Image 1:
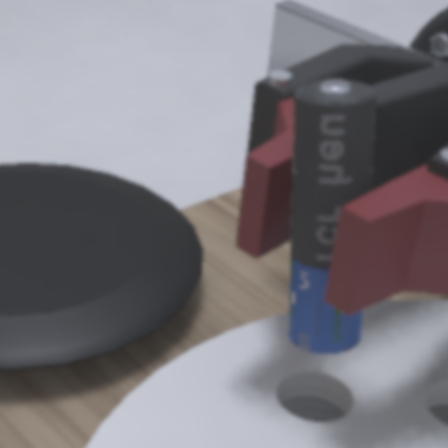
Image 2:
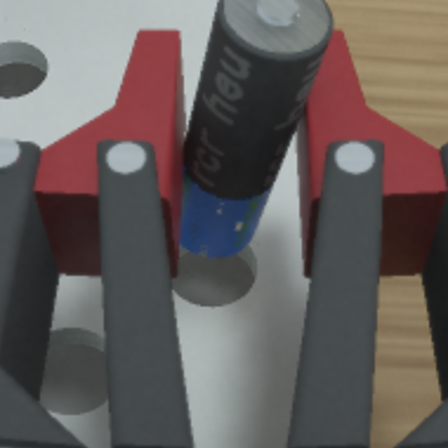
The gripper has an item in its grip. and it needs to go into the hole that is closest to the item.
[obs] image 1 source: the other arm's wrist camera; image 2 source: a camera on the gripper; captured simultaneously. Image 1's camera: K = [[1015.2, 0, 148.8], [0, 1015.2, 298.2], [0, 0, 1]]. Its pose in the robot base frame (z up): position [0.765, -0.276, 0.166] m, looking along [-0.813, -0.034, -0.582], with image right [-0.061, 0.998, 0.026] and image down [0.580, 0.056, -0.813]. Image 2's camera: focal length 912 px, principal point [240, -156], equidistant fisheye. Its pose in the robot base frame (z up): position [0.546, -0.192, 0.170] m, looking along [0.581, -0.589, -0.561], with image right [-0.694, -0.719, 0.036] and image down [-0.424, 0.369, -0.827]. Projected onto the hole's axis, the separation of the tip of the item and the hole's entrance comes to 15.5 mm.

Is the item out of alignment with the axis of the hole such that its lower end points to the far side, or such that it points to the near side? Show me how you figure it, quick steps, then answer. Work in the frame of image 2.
If it were straight, the item would be seen about 32° from end-on
It's seen about 31° from end-on
Its top leans 32 - 31 = 1° to the near side, so its lower end points to the far side
Answer: far side
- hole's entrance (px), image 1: [314, 396]
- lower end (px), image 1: [324, 337]
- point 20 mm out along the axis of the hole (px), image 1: [327, 318]
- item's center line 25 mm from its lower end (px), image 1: [329, 221]
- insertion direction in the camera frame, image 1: [-0.03, 0.81, 0.58]
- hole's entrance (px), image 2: [211, 266]
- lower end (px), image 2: [211, 220]
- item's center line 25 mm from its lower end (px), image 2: [239, 132]
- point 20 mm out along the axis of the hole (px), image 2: [212, 205]
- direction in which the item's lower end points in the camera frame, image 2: [-0.18, 0.79, 0.58]
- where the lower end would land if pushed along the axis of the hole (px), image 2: [210, 266]
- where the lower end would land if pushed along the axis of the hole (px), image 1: [315, 396]
